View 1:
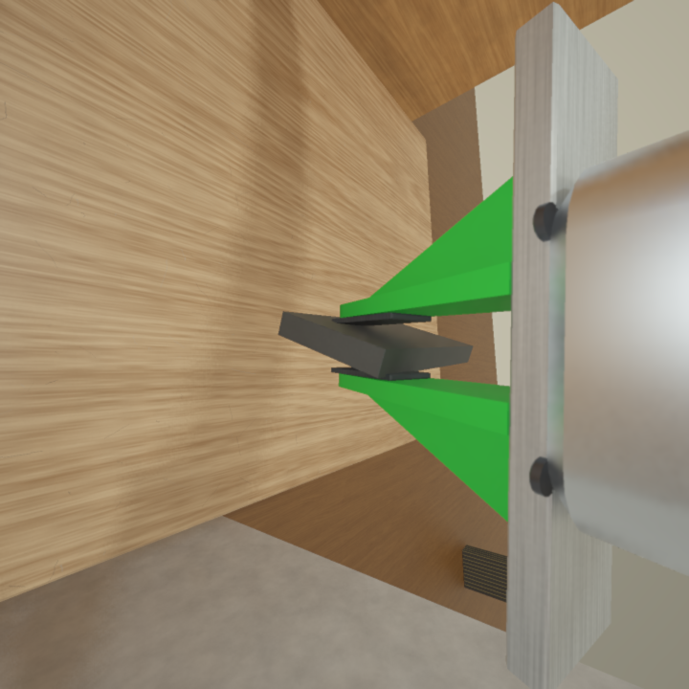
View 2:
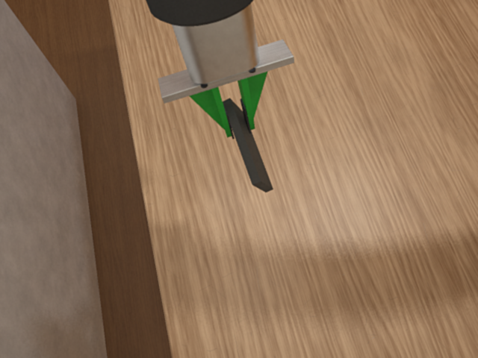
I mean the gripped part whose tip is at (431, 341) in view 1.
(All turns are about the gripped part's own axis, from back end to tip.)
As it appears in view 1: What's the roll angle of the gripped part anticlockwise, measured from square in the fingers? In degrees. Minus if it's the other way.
-17

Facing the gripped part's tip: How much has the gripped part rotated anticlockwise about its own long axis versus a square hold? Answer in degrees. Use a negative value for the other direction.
+17

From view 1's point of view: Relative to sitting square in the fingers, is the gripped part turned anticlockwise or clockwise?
Clockwise

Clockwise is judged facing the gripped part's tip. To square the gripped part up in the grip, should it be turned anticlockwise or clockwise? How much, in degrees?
Clockwise, 17°
